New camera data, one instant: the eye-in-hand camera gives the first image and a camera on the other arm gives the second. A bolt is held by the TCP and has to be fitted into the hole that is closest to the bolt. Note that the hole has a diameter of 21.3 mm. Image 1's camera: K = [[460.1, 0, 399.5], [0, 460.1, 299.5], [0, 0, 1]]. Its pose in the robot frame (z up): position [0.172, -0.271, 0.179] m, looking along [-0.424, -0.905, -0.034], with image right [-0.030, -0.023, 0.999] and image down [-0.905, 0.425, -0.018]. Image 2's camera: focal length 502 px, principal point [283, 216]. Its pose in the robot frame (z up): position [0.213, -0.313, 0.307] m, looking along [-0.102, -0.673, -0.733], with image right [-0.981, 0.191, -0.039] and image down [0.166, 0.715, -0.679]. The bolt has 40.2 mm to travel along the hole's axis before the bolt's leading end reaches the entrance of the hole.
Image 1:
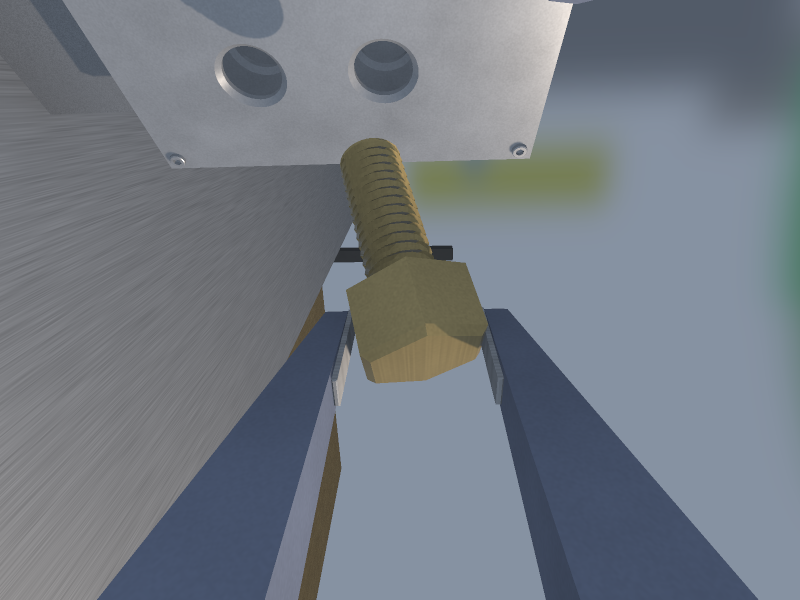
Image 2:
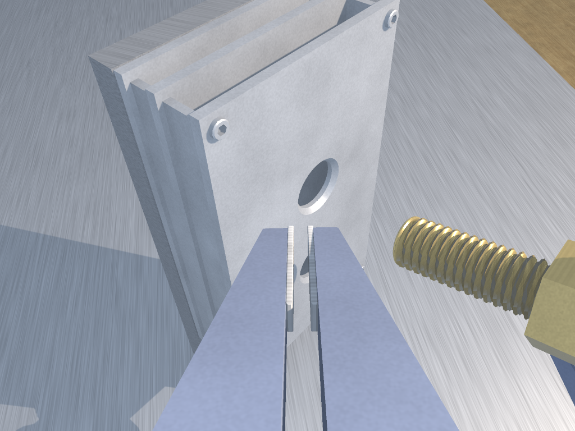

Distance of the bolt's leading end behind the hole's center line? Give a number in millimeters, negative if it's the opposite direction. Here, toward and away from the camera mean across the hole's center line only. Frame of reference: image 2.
4.4

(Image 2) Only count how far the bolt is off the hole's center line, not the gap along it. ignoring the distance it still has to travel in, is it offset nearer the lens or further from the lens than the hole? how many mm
further from the lens, 4.4 mm

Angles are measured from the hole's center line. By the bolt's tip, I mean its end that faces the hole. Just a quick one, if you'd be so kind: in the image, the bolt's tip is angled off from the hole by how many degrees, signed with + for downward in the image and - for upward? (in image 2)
+9°

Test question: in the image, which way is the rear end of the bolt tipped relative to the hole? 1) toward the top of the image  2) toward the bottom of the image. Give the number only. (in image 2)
1

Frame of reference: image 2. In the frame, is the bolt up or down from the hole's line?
It's down from the line in the frame.

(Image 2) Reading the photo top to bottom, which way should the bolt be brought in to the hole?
Toward the top

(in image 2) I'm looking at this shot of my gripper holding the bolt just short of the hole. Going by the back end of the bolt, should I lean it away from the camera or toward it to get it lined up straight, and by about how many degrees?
Away from the camera, 10°
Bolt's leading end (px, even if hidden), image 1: [369, 160]
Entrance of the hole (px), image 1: [383, 73]
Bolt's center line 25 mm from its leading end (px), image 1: [386, 221]
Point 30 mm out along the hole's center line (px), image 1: [381, 132]
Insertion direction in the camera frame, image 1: [0.00, -0.88, 0.48]
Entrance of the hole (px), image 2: [318, 187]
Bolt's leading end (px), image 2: [406, 240]
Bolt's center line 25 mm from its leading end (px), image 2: [471, 265]
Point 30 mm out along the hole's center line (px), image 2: [381, 223]
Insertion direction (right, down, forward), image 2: [-0.73, -0.48, 0.48]
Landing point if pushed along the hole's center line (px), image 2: [322, 191]
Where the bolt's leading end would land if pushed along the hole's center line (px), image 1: [373, 79]

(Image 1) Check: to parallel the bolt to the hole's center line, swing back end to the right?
No

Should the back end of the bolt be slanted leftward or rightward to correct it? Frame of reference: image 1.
It should be slanted leftward.
